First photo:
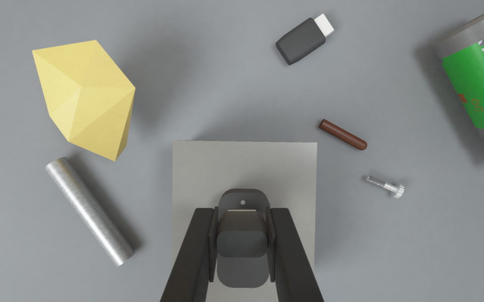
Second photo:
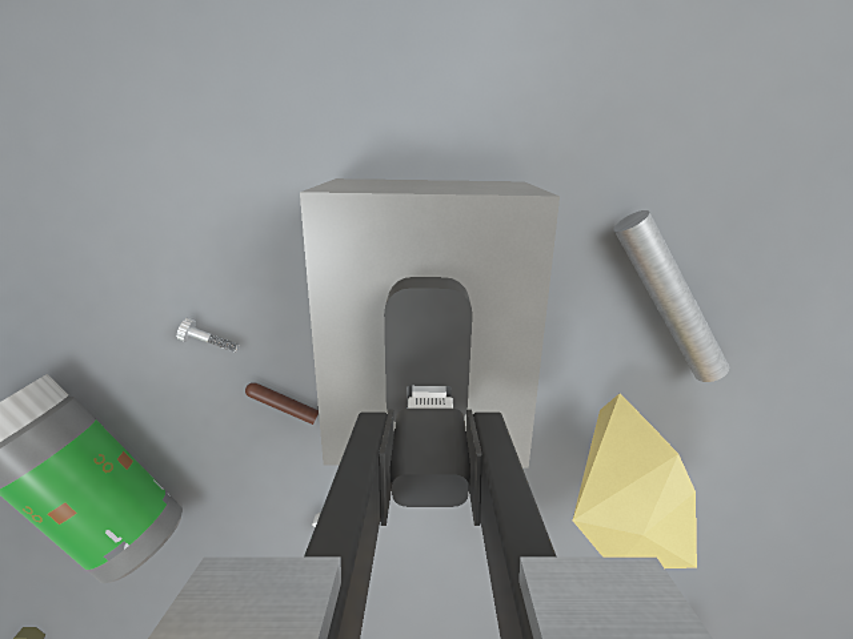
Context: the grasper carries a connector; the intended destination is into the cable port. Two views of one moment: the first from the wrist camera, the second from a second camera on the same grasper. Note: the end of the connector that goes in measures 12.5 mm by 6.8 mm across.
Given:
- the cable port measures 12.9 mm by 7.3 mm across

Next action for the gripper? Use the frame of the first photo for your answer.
Move the connector 0.7 mm toward the bottom of the picture. Then push it straight in.
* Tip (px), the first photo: (241, 217)
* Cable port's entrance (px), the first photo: (242, 216)
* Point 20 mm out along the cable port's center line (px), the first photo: (242, 229)
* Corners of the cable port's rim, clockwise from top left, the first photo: (228, 208), (256, 208), (256, 224), (228, 224)
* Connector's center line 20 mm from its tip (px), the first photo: (241, 231)
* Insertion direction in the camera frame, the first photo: [0.00, -0.04, 1.00]
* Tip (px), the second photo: (430, 407)
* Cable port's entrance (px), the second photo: (429, 396)
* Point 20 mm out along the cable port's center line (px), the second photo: (429, 437)
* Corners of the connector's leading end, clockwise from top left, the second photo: (408, 397), (452, 397), (451, 417), (408, 417)
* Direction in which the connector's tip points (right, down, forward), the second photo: [0.00, -0.37, 0.93]
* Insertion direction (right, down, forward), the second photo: [0.00, -0.37, 0.93]
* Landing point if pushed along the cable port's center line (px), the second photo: (430, 398)
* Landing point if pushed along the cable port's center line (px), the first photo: (241, 214)
